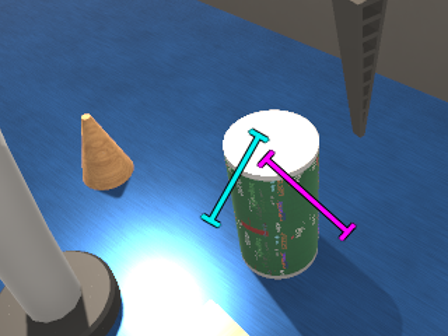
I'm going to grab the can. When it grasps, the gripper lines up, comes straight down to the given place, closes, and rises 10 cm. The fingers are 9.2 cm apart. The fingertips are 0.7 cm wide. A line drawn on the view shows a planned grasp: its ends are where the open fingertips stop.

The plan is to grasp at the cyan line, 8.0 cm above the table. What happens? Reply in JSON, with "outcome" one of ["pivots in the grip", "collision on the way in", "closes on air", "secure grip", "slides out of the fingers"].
{"outcome": "slides out of the fingers"}
